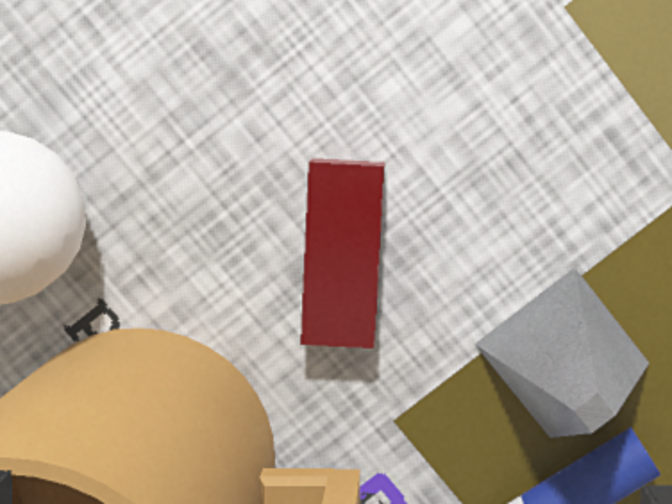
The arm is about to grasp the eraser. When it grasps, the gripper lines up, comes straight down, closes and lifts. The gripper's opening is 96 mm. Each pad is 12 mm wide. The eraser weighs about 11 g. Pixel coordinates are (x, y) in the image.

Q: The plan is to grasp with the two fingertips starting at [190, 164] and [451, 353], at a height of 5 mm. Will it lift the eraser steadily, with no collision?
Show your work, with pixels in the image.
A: Way in: clear.
The fingers overlap it by 6 mm from their tips.
Width at the pads: 29 mm
Once gripped, the pads press on it head-on.
Weight: about 11 g
Center of mass: [343, 252], 6 mm horizontally from the middle of where it's gripped
The pads can hold that.
Answer: Yes
